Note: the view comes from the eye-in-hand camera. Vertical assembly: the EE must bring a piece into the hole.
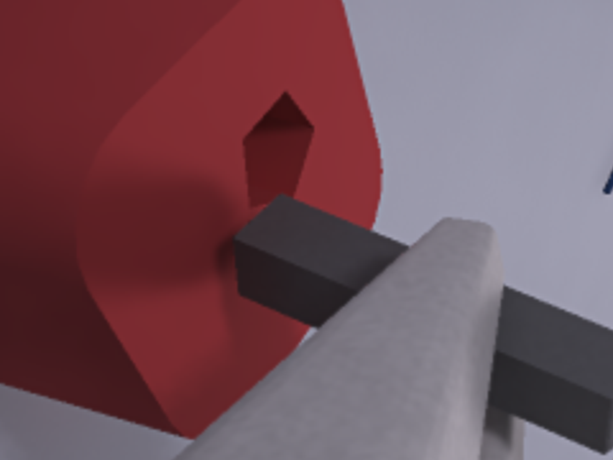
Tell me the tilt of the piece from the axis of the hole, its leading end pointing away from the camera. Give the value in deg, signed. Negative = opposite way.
7
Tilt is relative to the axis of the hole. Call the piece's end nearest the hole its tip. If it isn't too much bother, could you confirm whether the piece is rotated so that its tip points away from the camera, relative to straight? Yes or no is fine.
Yes
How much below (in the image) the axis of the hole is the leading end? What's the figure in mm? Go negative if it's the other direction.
8
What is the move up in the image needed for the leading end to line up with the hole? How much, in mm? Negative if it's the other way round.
8
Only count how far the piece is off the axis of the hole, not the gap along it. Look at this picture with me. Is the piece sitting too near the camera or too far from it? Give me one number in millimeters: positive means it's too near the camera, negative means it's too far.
+2 mm
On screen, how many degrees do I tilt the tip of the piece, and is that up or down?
6°, down
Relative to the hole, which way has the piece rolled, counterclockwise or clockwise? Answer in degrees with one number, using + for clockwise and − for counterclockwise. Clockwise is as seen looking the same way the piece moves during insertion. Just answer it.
0
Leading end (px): [269, 245]
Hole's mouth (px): [278, 153]
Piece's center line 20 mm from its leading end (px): [472, 332]
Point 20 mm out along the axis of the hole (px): [498, 213]
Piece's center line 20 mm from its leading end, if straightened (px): [494, 309]
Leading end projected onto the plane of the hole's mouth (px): [241, 237]
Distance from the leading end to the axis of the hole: 8 mm
